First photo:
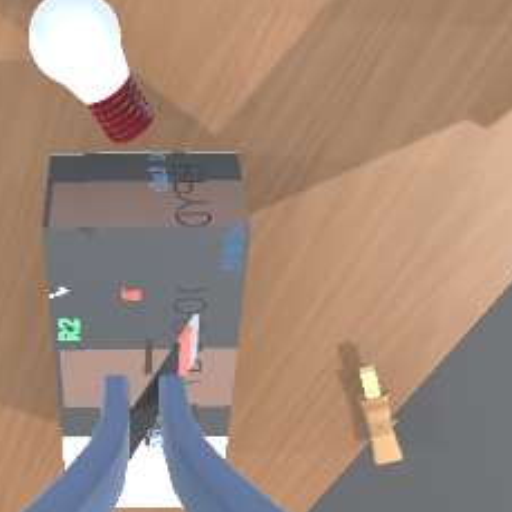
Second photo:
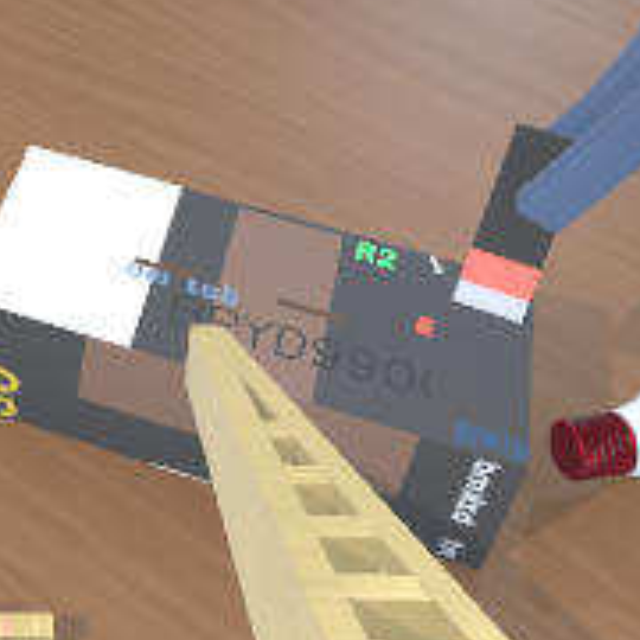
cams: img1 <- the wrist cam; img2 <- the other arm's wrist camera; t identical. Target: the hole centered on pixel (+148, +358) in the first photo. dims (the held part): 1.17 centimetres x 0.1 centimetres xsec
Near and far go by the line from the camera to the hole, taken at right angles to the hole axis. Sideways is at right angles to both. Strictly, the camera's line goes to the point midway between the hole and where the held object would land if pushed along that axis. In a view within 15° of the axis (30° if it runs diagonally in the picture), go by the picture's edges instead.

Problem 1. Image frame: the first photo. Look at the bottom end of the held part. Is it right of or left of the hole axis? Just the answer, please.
right

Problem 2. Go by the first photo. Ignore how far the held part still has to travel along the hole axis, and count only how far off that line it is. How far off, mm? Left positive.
-11.1 mm

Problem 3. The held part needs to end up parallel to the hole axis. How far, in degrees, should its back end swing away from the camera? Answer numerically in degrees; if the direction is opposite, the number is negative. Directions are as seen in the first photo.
6

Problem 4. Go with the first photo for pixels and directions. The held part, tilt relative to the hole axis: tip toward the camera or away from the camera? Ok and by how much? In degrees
away, 6°

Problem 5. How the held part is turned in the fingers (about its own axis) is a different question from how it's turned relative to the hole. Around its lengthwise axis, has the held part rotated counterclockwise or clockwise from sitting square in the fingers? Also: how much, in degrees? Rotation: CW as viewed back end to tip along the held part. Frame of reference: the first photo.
clockwise, 1°

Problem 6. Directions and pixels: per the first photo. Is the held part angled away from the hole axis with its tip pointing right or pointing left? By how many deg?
right, 25°

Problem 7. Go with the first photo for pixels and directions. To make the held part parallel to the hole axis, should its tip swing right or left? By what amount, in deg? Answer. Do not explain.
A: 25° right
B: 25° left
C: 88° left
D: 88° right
B

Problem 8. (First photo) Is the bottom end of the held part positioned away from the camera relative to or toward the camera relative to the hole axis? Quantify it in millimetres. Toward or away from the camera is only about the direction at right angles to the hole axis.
toward, 26.6 mm

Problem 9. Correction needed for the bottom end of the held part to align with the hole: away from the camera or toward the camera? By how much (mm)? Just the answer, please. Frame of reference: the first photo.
away, 26.6 mm
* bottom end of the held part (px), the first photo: (195, 336)
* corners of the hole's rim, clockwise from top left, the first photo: (144, 340), (152, 340), (151, 375), (144, 375)
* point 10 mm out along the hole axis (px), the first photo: (149, 386)
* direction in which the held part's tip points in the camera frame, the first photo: [0.43, -0.57, 0.70]
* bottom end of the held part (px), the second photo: (486, 310)
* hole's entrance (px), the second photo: (312, 309)
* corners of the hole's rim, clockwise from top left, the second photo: (281, 297), (345, 315), (344, 322), (279, 303)
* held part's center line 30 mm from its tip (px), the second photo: (546, 151)
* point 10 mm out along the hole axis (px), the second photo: (322, 274)
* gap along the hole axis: 21.4 mm
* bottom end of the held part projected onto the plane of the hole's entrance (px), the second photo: (454, 389)
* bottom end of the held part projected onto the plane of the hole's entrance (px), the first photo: (189, 273)

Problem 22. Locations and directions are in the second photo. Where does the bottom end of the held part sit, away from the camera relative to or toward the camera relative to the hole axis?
toward

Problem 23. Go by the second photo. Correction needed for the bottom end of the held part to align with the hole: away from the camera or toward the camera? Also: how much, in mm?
away, 5.6 mm
